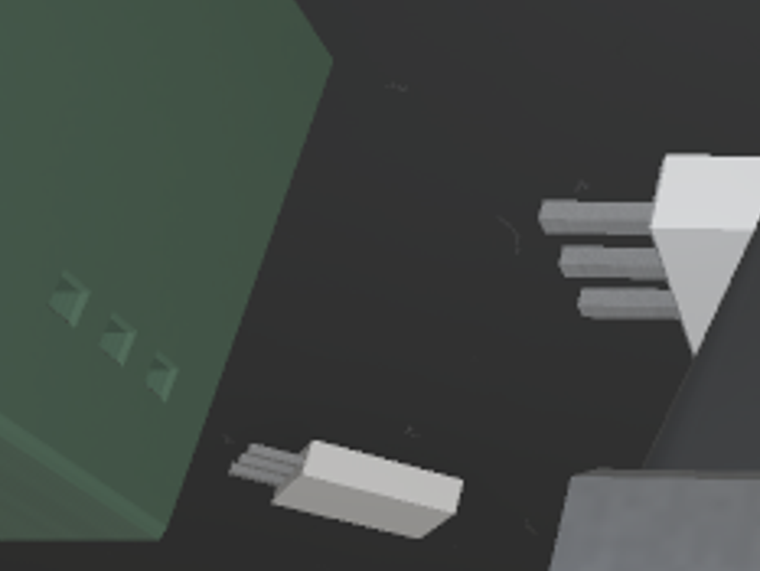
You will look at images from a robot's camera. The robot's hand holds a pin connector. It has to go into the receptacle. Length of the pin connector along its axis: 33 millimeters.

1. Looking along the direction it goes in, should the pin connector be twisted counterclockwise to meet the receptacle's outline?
Yes.
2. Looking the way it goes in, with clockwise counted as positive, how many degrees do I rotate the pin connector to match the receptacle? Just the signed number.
-4
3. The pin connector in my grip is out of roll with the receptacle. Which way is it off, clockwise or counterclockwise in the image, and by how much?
Clockwise, by 4°.
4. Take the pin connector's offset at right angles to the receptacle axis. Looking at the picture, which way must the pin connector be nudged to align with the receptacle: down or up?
Down
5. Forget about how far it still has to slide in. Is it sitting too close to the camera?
No
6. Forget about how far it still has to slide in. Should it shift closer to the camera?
Yes
